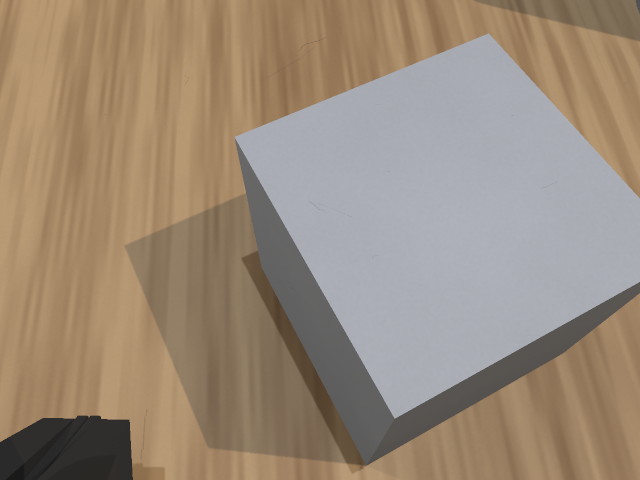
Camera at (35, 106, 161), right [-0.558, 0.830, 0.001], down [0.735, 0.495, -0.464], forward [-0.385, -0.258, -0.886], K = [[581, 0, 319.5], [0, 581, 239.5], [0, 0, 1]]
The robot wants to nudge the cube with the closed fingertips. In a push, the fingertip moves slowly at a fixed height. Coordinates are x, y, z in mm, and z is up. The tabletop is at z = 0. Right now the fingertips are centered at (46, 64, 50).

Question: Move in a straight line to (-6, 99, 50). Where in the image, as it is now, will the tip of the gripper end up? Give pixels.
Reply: (403, 333)

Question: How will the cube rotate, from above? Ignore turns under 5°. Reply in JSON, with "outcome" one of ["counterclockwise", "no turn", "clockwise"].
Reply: {"outcome": "counterclockwise"}

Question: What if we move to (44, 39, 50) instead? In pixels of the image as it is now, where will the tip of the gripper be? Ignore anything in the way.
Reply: (7, 370)

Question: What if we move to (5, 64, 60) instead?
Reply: (225, 262)

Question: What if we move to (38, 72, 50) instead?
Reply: (155, 443)

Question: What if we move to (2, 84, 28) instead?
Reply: (318, 355)

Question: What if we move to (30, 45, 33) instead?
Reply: (106, 356)
